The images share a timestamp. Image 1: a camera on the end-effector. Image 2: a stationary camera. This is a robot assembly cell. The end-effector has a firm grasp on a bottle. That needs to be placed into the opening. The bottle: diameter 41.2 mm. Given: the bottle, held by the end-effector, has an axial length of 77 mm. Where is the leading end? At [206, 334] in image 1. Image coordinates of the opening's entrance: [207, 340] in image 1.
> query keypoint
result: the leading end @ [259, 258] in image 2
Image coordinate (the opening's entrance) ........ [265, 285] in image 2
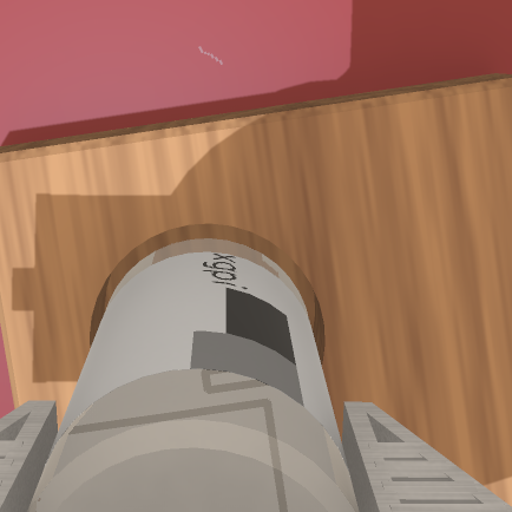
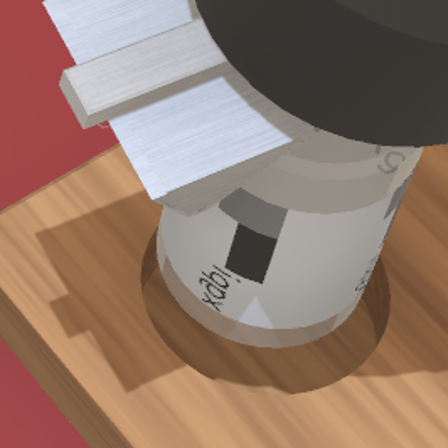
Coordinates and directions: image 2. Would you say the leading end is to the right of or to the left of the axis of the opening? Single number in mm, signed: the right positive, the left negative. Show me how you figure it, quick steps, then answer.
Leading end at [259, 258], opening at [265, 285]
Gap along the axis ≈ 5.2 mm
Pushed straight in, it lands at [256, 272]
Its miss has a component of 10.8 px to the left
Scale that way ≈ 5.16 px/mm
Offset = 10.8 / 5.16 = 2.1 mm
Answer: -2.1
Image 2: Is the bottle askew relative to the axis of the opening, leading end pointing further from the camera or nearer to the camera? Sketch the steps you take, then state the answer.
If it were straight, the bottle would be seen about 34° from end-on
It's seen about 31° from end-on
Its tail end leans 34 - 31 = 3° nearer to the camera, so its leading end points further from the camera
Answer: Further
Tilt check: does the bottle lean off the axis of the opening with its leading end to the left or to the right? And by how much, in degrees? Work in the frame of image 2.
Left, 3 degrees
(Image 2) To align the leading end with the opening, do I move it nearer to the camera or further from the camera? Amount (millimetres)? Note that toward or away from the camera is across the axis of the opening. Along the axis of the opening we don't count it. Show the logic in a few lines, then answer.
Image 2: leading end at [259, 258], opening at [265, 285]
Image 1: leading end at [206, 334], opening at [207, 340]
Let g be the gap along the axis, d the offset away from image 2's camera, and s the offset to the right in image 2
s ≈ -2.1 mm
In image 2 it looks 4.9 mm out along the axis: 0.55 g + 0.83 d = 4.9
In image 1 it looks -1.0 mm out along the axis: 0.38 g - 0.74 d + 0.56 s = -1.0
Solving: g = 5.2 mm, d = 2.4 mm
Answer: Nearer, 2.4 mm
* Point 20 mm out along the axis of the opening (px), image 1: [203, 384]
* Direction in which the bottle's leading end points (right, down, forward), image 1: [-0.01, -0.12, 0.99]
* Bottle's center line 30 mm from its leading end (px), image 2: [286, 177]
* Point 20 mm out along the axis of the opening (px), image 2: [277, 228]
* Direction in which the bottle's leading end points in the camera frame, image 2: [-0.05, 0.60, 0.80]
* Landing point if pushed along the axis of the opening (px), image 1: [207, 324]
